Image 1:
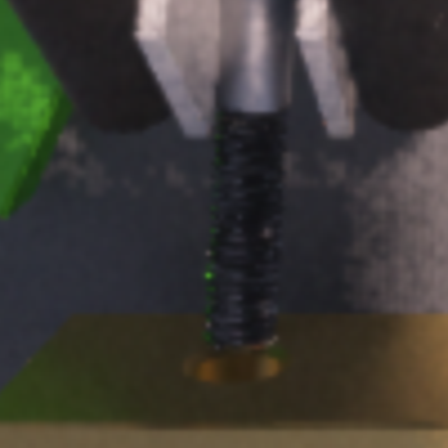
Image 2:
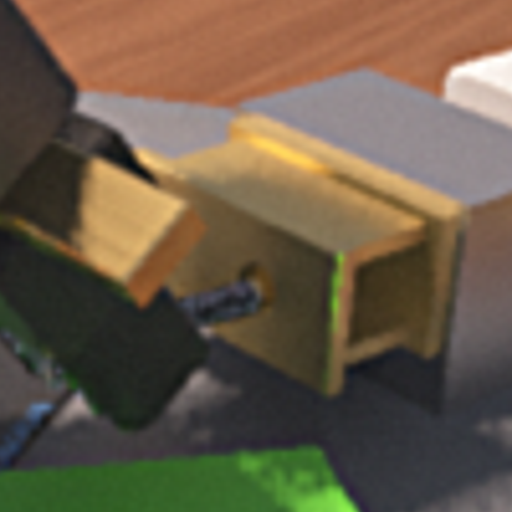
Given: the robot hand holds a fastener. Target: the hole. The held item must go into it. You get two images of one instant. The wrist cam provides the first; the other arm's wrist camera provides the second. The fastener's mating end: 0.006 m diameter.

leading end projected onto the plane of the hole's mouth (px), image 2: (256, 294)
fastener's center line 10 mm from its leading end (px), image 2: (199, 311)
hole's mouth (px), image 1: (237, 362)
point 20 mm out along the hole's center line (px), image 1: (225, 122)
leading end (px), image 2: (249, 297)
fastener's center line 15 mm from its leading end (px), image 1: (249, 161)
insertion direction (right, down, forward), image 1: [0.00, 0.98, 0.21]
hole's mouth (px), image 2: (256, 288)
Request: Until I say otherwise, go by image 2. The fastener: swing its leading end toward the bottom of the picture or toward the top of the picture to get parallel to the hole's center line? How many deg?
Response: 3° up
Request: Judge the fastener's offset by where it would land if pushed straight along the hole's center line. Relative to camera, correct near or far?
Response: Near
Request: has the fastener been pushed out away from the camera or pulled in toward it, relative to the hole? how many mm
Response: pushed out away from the camera, 0.6 mm
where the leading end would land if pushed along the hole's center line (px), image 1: (240, 357)
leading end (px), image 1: (239, 339)
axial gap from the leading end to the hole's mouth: 1.6 mm
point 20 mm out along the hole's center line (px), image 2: (164, 320)
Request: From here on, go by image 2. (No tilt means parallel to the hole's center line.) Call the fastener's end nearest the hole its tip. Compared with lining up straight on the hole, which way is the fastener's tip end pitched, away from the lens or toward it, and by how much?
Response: Toward the lens, 5°
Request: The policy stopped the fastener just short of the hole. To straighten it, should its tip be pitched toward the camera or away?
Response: Its tip should be pitched away from the camera.
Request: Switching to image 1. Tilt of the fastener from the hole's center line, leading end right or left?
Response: left
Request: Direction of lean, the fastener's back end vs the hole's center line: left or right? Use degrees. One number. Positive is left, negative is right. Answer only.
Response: -6
